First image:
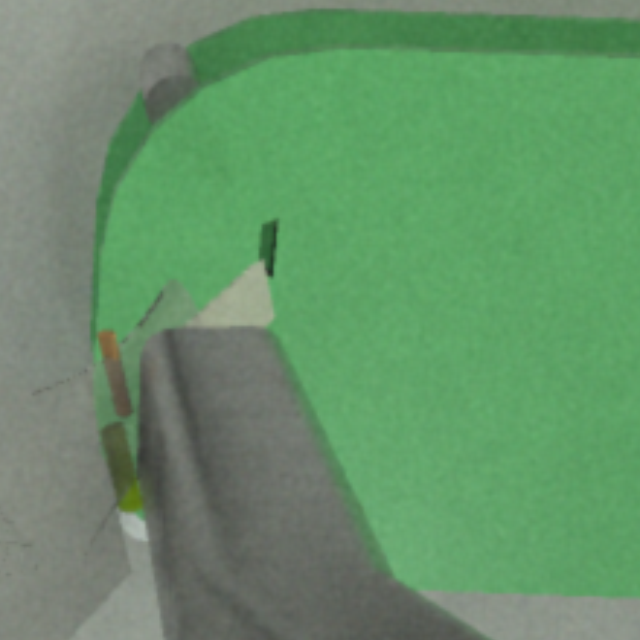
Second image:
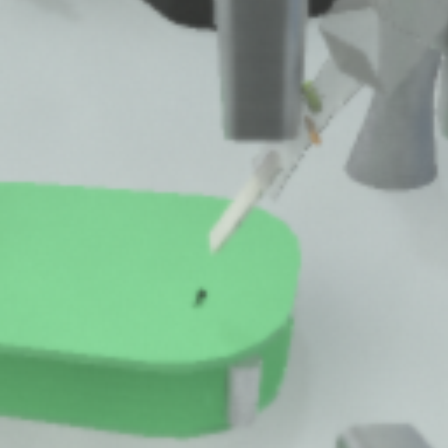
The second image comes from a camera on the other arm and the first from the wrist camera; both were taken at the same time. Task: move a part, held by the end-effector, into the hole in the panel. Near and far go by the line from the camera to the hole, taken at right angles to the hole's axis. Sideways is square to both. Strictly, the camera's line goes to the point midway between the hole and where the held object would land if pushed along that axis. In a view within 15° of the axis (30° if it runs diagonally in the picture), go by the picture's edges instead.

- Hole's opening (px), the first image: (267, 248)
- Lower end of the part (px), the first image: (263, 288)
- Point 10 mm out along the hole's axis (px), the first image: (284, 295)
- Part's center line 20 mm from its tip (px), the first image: (140, 401)
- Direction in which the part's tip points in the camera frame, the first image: [0.53, -0.37, 0.76]
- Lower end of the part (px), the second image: (213, 245)
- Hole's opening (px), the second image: (200, 298)
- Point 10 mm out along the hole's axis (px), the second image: (202, 240)
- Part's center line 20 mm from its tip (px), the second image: (298, 132)
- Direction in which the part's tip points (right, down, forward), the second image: [-0.45, 0.64, 0.63]
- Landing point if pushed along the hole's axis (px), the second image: (210, 300)
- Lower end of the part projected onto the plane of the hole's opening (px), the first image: (248, 243)

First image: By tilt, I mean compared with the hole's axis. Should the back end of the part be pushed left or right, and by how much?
Right, 30°

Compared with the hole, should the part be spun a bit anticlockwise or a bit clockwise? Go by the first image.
clockwise

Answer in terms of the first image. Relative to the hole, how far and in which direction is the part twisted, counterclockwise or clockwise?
It's twisted 16° counterclockwise.

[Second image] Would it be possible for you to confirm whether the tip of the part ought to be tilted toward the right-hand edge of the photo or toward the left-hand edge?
It ought to be tilted toward the right-hand edge.

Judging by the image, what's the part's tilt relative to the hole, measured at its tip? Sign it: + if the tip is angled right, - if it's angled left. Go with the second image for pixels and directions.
-31°
